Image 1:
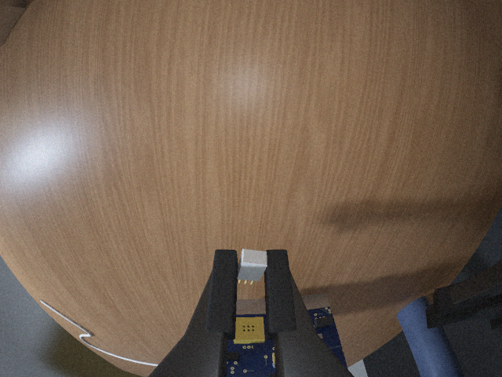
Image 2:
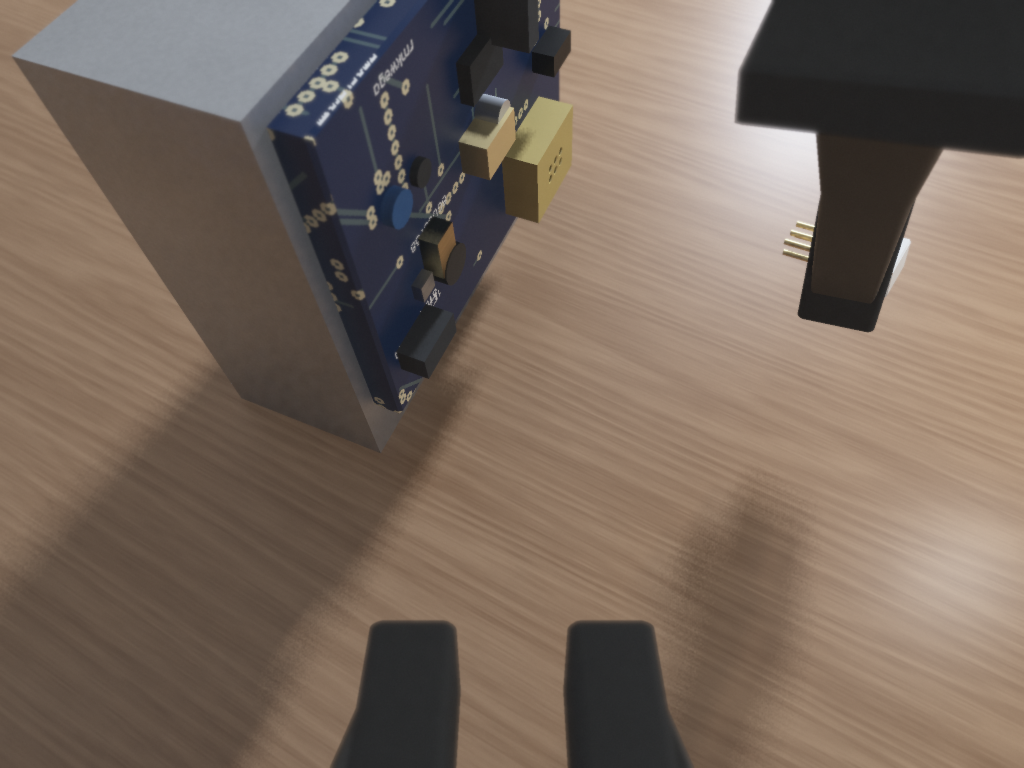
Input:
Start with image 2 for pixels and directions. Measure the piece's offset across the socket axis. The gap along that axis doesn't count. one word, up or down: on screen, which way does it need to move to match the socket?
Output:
up

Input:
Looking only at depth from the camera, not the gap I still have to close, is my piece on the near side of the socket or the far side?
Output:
It's on the far side.

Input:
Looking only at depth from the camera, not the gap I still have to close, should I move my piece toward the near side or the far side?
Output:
Toward the near side.

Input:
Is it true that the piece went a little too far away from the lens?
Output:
Yes

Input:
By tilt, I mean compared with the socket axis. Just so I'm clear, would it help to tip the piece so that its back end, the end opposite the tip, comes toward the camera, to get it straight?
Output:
No
